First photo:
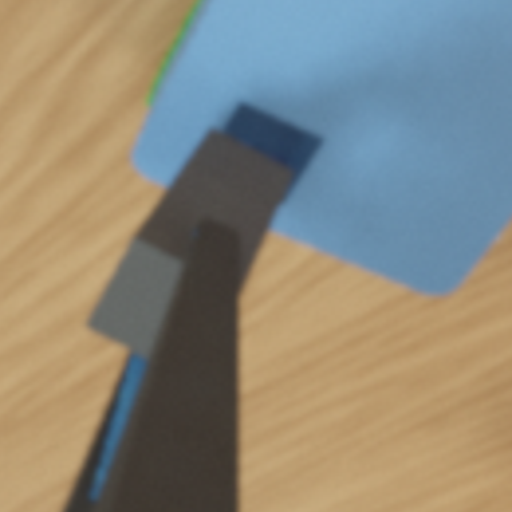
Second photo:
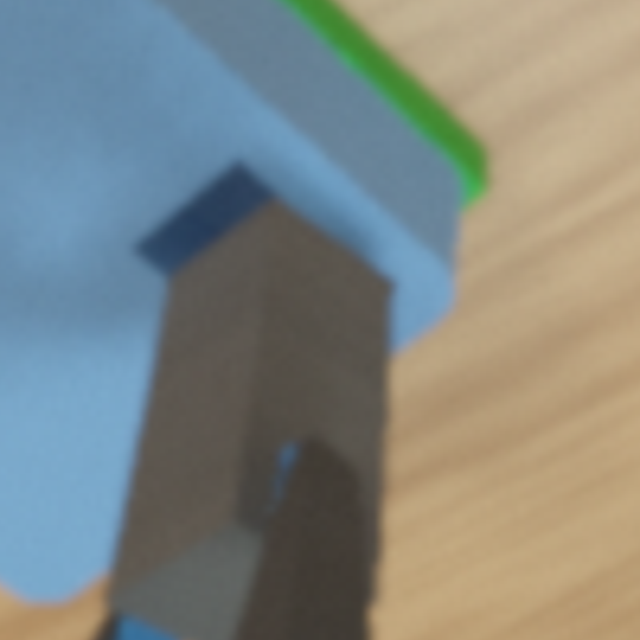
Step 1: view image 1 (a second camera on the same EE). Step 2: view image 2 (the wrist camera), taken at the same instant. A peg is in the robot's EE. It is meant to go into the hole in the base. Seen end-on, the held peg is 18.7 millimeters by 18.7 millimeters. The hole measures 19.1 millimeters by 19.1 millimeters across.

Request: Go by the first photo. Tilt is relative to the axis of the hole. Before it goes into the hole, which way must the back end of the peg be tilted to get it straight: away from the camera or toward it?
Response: The back end must be tilted 9° away from the camera.
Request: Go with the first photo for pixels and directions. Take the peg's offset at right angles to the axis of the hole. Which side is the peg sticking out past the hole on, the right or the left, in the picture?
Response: left
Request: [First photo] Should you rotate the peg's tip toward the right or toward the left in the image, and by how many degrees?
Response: Toward the left, 8°
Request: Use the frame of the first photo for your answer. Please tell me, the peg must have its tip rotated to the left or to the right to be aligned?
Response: To the left.
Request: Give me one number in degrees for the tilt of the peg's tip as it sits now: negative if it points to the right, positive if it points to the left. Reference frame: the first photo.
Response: -8°
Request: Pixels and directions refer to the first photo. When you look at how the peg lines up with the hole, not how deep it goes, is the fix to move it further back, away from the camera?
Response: No
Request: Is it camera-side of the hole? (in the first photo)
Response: No.
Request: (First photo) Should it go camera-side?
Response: Yes.
